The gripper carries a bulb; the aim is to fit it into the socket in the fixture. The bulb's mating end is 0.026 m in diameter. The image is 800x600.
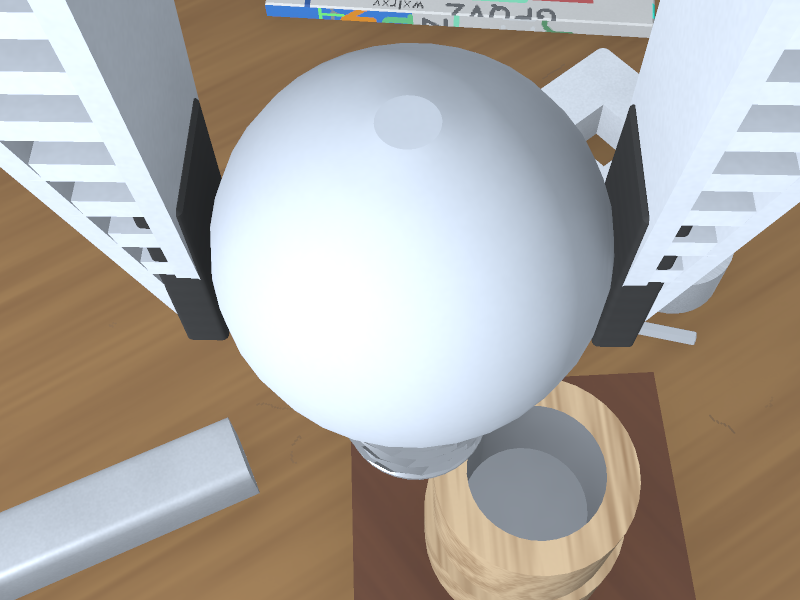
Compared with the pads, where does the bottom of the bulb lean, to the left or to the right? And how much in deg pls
1° right
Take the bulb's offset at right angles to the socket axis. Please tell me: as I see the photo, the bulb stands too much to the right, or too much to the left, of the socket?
Too much to the left
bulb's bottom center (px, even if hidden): (416, 412)
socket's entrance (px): (536, 470)
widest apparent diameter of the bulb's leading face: 133 px
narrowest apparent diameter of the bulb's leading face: 124 px
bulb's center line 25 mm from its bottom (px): (414, 353)
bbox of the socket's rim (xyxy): [466, 405, 606, 540]
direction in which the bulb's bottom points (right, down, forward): [0.03, 0.47, 0.88]
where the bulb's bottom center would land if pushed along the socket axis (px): (417, 454)
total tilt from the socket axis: 0°
